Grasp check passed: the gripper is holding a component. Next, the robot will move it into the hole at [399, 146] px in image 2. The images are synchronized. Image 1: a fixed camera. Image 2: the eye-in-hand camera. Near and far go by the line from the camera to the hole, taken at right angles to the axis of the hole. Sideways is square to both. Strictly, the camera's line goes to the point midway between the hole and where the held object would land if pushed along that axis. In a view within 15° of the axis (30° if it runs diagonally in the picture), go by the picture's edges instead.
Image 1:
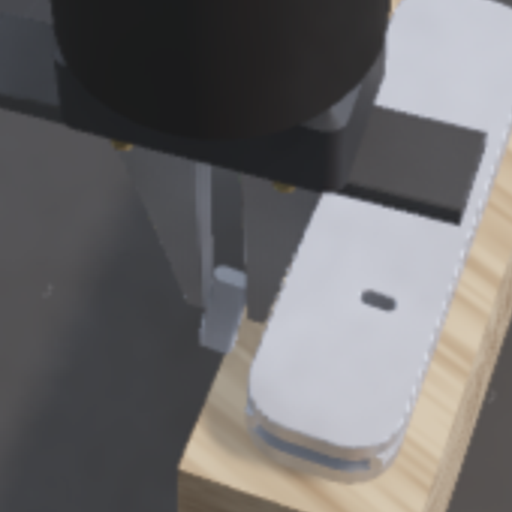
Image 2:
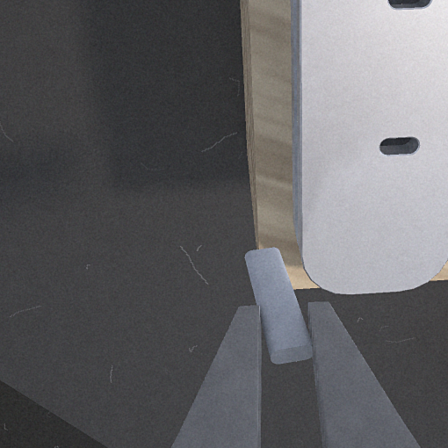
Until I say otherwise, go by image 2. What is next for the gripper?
Swing the component's rear end 5° left and 5° towards the camera, pivoting on its tip. Move the component 38.1 mm right and 13.3 mm towards the camera. Then push it straight in.
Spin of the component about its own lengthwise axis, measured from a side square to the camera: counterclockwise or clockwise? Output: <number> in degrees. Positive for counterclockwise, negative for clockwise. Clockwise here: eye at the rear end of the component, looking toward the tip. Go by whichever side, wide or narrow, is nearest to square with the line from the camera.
-11
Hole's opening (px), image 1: (378, 300)
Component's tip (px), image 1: (216, 342)
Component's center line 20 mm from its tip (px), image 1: (225, 305)
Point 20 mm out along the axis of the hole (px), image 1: (385, 256)
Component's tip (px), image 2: (262, 255)
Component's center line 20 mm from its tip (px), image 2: (278, 306)
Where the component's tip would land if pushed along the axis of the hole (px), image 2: (262, 252)
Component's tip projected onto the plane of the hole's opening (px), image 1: (215, 345)
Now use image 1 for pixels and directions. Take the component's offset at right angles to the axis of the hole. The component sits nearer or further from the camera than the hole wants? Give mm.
Nearer, 16.9 mm.
